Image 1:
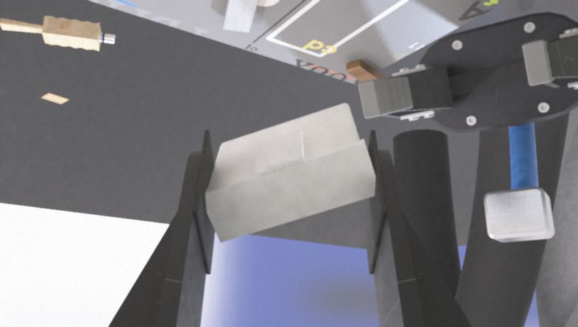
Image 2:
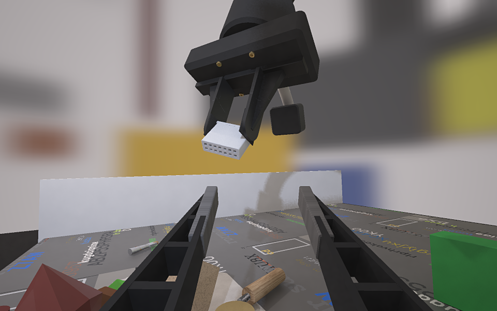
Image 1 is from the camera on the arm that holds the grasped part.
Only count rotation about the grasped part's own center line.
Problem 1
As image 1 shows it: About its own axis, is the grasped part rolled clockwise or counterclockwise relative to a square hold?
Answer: Counterclockwise
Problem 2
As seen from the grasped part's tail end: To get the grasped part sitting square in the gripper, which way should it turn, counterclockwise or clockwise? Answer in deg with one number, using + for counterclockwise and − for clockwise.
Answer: -19.0
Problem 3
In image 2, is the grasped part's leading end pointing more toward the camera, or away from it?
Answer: Toward
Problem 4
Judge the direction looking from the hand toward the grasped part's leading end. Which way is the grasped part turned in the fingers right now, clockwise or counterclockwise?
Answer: Counterclockwise
